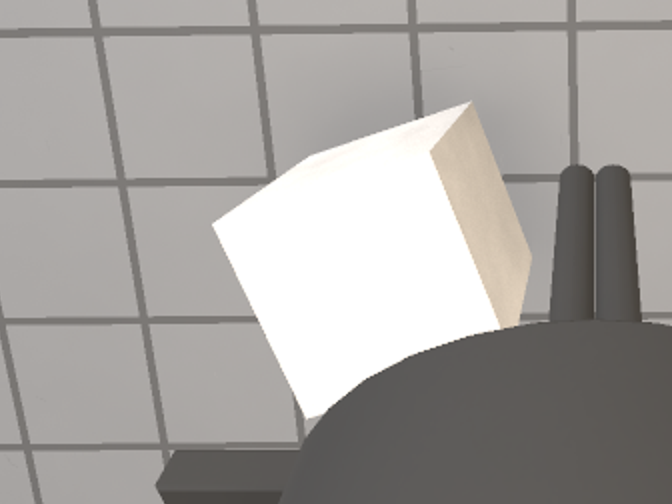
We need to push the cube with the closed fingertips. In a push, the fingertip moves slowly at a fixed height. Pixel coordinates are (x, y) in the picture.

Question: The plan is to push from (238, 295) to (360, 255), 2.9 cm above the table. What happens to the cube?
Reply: It slides along with almost no turn.

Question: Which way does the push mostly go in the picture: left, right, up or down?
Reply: right
